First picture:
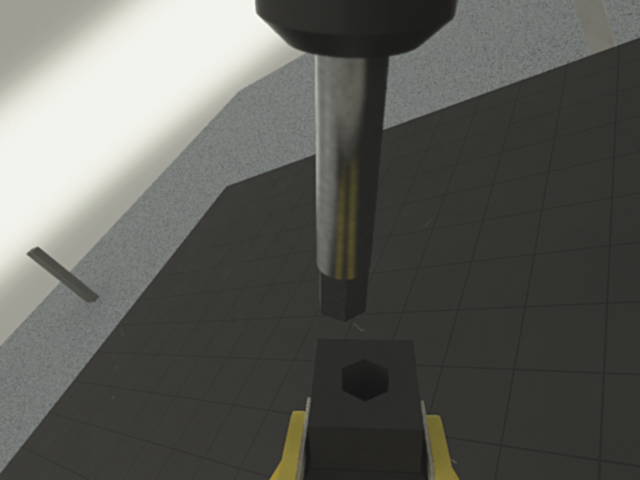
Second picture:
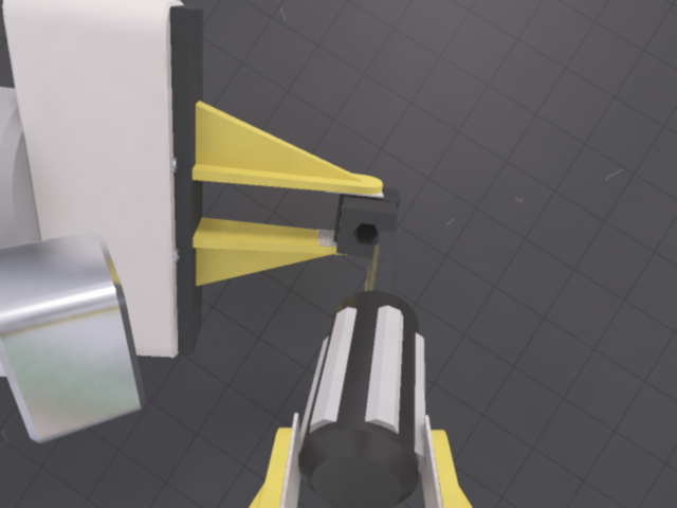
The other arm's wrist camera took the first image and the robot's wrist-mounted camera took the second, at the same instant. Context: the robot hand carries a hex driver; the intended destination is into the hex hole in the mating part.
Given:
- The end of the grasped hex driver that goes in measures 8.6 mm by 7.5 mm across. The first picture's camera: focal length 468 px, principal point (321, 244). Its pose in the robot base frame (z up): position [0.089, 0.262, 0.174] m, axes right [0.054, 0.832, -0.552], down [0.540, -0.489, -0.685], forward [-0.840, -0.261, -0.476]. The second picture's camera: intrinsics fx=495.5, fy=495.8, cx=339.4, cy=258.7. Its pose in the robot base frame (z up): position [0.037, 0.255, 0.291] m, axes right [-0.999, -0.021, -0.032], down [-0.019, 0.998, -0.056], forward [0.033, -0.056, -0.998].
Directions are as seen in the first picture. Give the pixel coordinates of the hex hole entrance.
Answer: (365, 379)
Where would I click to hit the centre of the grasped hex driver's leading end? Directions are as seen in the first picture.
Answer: (341, 305)
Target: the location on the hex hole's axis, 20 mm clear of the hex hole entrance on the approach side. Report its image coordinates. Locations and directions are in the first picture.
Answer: (364, 288)
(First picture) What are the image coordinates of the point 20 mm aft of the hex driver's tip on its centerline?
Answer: (345, 208)
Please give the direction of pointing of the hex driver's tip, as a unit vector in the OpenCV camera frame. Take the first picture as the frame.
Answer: [0.00, 0.78, 0.62]
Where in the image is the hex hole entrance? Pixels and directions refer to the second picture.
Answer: (366, 234)
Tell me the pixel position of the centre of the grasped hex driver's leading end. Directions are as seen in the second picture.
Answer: (386, 240)
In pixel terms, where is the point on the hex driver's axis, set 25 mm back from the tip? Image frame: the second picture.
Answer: (381, 280)
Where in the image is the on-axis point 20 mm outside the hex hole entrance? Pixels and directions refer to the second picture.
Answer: (366, 260)
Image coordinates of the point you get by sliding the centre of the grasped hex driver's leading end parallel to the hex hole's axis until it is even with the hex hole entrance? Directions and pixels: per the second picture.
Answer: (384, 226)
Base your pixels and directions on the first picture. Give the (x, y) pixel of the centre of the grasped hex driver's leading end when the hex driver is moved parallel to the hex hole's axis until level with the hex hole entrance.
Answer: (343, 353)
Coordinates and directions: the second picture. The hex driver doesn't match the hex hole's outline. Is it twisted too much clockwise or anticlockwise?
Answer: anticlockwise
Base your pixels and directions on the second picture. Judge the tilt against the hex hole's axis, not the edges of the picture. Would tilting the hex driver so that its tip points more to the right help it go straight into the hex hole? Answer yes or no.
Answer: no
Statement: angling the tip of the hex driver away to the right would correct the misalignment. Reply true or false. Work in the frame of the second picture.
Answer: false
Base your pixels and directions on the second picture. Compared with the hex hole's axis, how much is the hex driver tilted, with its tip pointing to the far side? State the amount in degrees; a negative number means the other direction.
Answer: -2
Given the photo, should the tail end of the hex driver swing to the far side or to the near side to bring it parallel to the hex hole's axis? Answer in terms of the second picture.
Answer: Near side
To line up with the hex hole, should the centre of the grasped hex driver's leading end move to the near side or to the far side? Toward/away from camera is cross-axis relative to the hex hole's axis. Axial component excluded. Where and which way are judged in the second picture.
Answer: Far side
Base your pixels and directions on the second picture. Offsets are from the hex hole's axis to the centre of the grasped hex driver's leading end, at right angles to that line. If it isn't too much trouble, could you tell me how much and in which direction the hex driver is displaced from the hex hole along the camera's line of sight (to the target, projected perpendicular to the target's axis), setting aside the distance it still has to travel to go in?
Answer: 3 mm toward the camera
